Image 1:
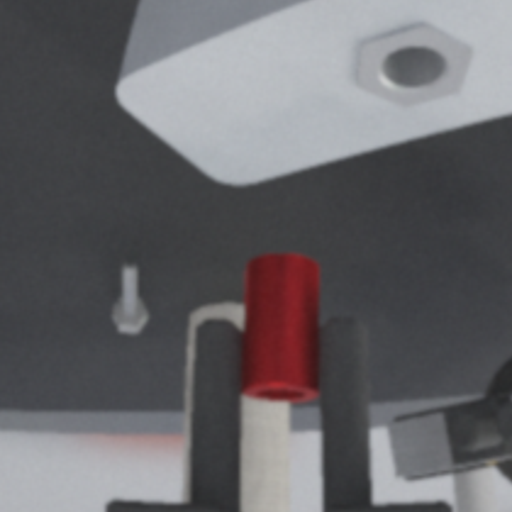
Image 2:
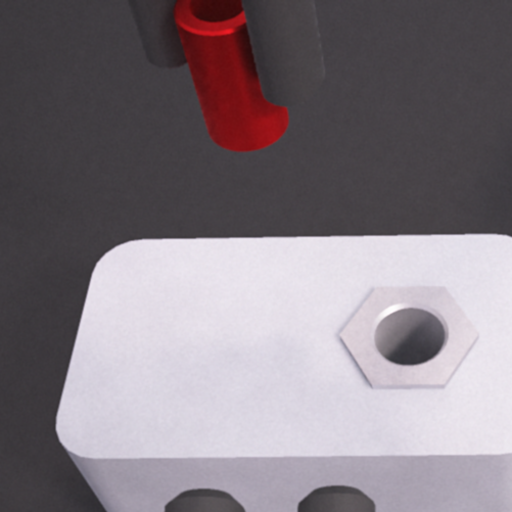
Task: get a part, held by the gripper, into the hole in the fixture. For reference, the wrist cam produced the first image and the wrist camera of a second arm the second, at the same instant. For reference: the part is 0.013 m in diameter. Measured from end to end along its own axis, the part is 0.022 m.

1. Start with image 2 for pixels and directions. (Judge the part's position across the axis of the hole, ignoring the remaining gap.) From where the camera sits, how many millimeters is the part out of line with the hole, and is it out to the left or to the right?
21.1 mm, to the left
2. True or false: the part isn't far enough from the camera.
False
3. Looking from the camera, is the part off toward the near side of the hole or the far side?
Far side
